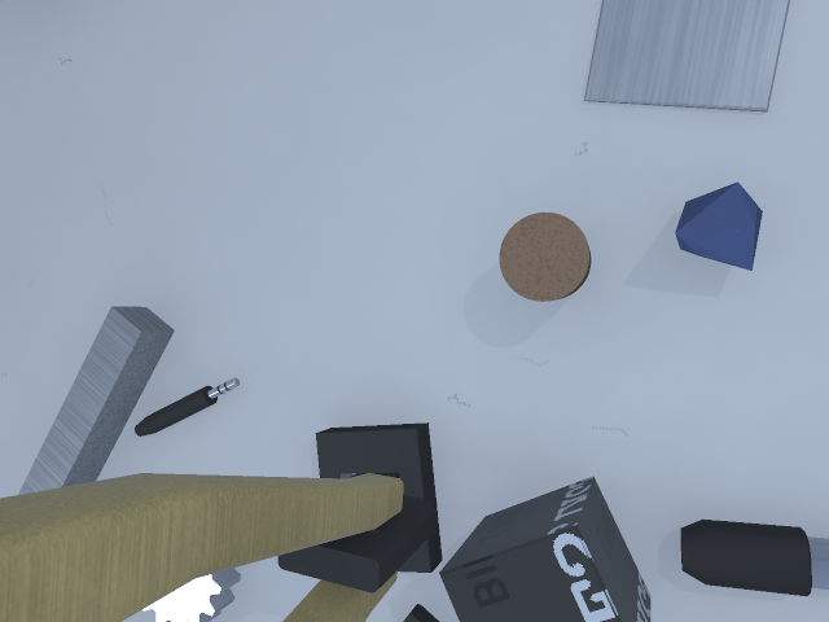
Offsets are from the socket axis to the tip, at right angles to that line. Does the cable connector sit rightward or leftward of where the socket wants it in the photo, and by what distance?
Rightward, 15.8 mm
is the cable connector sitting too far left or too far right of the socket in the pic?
too far right
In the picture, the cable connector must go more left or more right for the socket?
More left
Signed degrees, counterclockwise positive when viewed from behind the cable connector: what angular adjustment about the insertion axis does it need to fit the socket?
+11
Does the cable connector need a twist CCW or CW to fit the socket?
It needs an 11° twist CCW.
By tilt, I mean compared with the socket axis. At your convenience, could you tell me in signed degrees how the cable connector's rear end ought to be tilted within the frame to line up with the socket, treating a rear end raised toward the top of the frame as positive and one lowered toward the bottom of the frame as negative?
+2°
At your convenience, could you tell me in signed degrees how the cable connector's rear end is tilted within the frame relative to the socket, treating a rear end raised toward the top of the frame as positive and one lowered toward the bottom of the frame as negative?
-2°
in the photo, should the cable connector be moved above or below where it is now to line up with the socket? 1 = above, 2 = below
1
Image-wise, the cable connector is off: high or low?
Low
